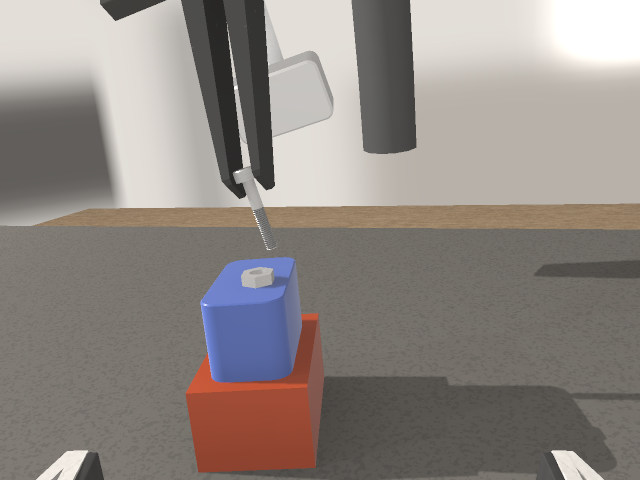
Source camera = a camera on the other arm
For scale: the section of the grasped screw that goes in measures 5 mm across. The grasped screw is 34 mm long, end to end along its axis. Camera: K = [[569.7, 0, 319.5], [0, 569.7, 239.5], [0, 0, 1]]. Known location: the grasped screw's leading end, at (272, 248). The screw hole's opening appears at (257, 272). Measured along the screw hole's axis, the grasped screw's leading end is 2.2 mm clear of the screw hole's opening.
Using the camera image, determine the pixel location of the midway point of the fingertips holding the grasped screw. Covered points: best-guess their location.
(249, 187)
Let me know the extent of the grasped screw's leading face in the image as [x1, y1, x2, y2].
[266, 245, 278, 250]
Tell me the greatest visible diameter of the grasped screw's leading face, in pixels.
12
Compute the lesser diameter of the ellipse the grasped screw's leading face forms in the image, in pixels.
2
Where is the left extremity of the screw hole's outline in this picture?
(249, 273)
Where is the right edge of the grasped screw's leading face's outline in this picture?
(278, 246)
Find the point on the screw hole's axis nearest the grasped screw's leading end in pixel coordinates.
(256, 266)
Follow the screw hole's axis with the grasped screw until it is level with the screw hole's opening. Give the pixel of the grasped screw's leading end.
(273, 253)
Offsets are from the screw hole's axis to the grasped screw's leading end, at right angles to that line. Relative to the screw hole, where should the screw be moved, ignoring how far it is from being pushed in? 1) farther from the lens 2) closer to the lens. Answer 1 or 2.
2
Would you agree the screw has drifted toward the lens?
No
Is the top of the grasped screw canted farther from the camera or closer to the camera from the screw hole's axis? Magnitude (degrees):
3.1 deg farther
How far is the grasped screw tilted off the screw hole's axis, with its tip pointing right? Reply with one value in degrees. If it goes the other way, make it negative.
13.2
